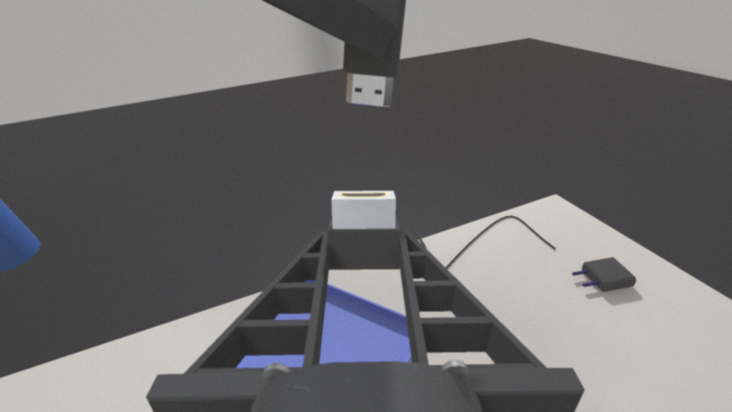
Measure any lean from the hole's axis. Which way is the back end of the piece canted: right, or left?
It's canted right.

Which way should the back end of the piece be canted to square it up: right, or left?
It should be canted left.

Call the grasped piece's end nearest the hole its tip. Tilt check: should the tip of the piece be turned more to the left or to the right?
right

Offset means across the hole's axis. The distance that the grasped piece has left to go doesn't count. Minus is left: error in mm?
1.6 mm

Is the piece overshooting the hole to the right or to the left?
right

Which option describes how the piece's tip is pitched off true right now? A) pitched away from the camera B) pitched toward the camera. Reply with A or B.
A

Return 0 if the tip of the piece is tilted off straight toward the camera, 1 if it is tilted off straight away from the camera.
1
